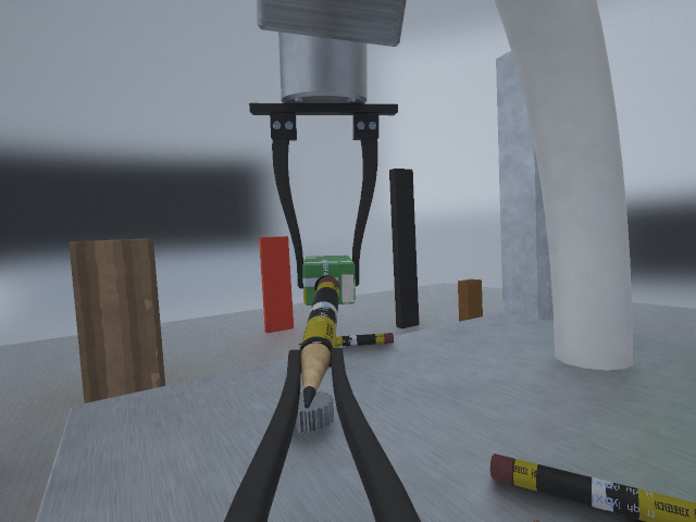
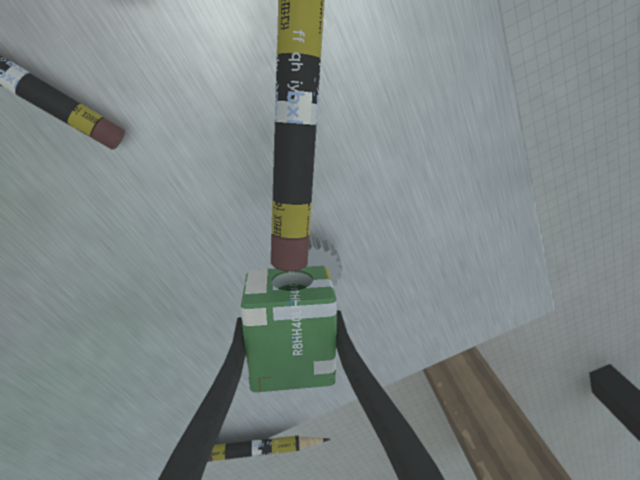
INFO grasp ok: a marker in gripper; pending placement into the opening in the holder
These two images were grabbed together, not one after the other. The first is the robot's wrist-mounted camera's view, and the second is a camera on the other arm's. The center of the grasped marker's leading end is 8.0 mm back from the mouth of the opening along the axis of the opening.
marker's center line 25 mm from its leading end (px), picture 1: (326, 298)
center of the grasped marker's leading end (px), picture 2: (289, 265)
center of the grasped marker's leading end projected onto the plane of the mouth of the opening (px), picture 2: (289, 282)
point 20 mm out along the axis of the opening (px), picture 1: (327, 293)
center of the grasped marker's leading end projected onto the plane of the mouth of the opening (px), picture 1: (328, 284)

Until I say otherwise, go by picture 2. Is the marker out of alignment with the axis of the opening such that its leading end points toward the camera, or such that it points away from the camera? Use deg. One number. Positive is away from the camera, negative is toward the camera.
-5

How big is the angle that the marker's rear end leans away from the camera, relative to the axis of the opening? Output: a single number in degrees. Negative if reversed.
5

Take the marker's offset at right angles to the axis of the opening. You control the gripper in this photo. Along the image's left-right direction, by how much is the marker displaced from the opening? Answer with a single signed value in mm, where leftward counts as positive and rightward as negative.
+1 mm

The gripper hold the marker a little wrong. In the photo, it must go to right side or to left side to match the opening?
Right side

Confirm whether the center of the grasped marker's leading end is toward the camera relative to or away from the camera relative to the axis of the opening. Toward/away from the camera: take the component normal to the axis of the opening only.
toward

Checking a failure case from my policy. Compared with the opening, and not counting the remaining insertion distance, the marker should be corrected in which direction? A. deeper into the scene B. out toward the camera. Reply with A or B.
A
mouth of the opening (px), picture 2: (292, 279)
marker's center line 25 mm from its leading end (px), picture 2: (292, 203)

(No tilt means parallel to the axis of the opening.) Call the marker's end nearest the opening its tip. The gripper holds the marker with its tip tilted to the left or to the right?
The tip is tilted to the left.

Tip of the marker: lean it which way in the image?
Right
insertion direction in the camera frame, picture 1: [-0.08, -0.13, 0.99]
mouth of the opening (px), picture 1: (327, 287)
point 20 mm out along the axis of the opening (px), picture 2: (290, 234)
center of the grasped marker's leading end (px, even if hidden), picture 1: (328, 286)
